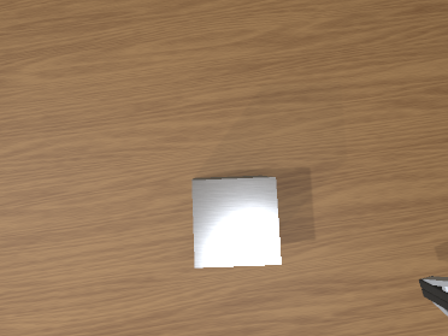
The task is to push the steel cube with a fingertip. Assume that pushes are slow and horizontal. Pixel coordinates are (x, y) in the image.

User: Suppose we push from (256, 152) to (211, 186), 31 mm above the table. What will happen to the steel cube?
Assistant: It slides, and turns counterclockwise by about 20° (seen from above).
